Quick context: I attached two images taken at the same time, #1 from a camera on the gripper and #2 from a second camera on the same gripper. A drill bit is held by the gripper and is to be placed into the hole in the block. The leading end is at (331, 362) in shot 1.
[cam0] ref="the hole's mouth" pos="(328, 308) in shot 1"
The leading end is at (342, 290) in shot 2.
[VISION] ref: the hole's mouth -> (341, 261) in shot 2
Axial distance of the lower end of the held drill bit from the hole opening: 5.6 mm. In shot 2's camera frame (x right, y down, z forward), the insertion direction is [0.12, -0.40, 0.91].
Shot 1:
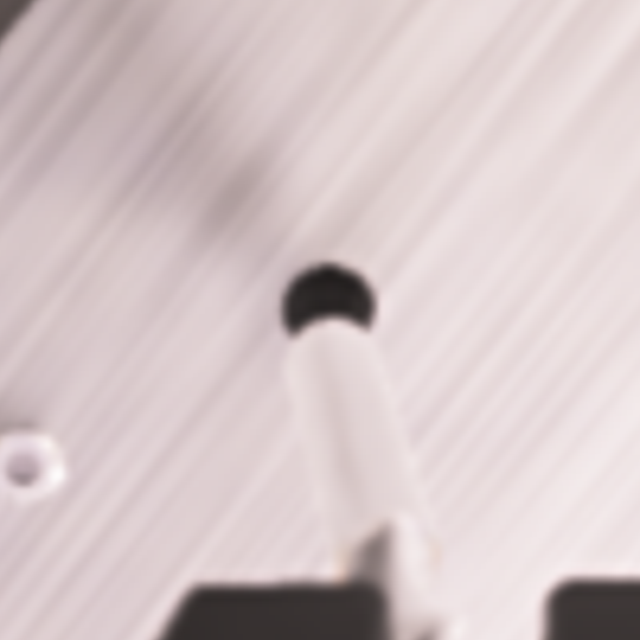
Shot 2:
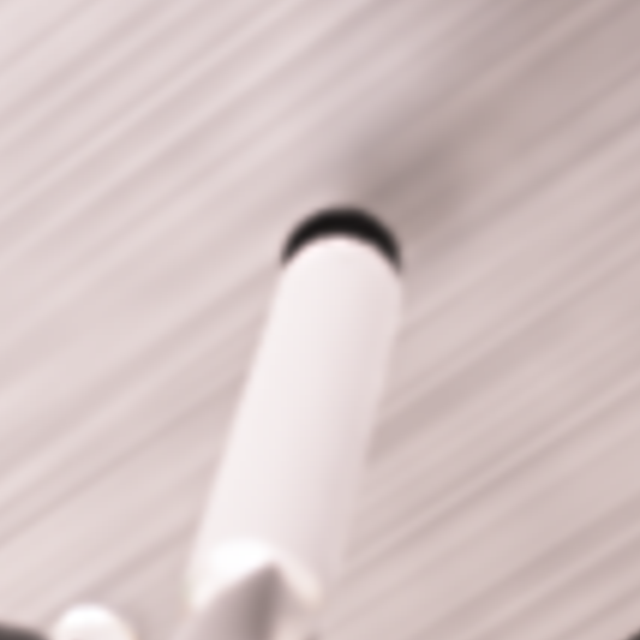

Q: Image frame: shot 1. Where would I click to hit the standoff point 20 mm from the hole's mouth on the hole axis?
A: (345, 437)
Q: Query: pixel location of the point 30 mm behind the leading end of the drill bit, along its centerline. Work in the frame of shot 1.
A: (391, 576)
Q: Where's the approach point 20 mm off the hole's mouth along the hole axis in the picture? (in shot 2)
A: (310, 461)
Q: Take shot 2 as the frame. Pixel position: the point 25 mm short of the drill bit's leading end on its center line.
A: (266, 562)
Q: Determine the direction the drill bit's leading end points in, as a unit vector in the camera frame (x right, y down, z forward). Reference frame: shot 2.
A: [0.17, -0.40, 0.90]
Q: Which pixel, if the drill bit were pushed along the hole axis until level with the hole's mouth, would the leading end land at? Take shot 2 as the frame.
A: (350, 239)
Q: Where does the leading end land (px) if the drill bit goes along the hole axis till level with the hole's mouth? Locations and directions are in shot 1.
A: (327, 328)
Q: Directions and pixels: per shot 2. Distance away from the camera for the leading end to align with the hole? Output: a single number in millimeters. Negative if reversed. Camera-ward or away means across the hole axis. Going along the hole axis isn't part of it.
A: 1.1
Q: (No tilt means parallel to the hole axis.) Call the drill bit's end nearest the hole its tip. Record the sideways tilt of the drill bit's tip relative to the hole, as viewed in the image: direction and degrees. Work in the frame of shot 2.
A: Right, 3°
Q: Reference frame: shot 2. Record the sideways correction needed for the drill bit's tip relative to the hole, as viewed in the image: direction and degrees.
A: Left, 3°
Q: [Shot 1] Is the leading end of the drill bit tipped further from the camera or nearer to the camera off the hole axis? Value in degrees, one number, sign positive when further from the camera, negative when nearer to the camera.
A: 0
